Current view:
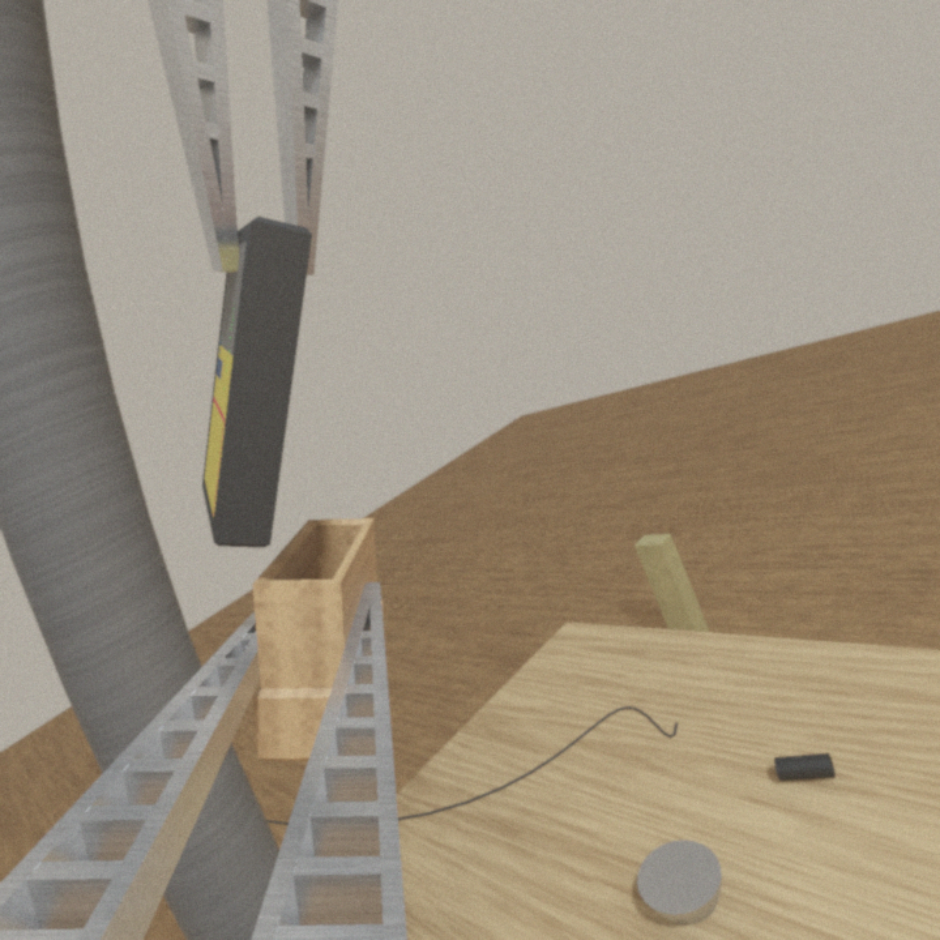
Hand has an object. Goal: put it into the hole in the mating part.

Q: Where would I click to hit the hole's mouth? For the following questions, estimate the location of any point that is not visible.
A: (322, 546)

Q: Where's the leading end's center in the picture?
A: (231, 516)

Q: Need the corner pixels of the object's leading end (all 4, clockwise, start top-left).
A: (206, 491), (242, 493), (263, 547), (218, 546)

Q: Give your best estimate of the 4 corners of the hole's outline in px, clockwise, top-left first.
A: (316, 521), (362, 521), (330, 577), (269, 578)

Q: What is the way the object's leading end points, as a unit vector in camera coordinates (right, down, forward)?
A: [-0.18, 0.97, 0.18]

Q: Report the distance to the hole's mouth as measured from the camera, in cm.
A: 19.3 cm

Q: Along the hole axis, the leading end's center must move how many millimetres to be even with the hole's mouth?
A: 11.4 mm

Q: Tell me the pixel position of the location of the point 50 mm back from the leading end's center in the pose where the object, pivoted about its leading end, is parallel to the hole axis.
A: (214, 316)

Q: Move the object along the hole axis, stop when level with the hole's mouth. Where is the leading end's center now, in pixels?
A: (235, 559)

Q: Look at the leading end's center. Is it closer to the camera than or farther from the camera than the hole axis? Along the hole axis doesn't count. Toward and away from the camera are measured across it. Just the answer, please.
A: closer

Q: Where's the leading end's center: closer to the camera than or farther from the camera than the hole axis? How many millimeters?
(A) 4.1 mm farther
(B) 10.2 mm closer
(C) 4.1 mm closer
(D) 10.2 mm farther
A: C

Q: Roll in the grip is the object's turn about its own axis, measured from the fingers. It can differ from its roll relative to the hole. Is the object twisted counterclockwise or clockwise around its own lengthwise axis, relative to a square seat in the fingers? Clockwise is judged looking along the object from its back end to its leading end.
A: clockwise

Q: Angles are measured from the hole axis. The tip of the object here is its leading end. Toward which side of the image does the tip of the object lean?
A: Left

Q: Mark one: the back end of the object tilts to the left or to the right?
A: right

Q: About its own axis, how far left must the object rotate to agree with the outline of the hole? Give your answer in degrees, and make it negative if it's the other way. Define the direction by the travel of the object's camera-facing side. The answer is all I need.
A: 24

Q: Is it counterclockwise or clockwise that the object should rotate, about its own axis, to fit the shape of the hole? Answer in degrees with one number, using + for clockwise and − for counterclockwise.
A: 24
